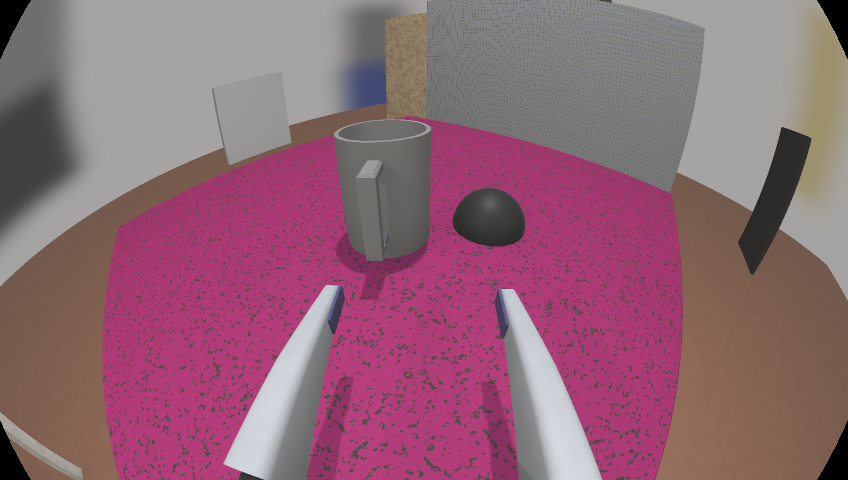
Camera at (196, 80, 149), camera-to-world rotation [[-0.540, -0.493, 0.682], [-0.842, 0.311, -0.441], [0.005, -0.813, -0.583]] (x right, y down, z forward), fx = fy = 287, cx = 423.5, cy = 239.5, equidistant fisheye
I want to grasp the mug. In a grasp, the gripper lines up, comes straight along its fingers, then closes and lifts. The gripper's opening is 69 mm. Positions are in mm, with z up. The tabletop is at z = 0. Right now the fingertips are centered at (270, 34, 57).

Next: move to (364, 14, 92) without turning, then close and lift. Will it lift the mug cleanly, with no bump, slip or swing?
No

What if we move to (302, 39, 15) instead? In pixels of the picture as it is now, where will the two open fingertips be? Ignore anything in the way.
(331, 308) and (443, 313)

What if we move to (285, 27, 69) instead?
(343, 248) and (490, 251)

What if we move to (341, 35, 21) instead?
(317, 265) and (414, 268)
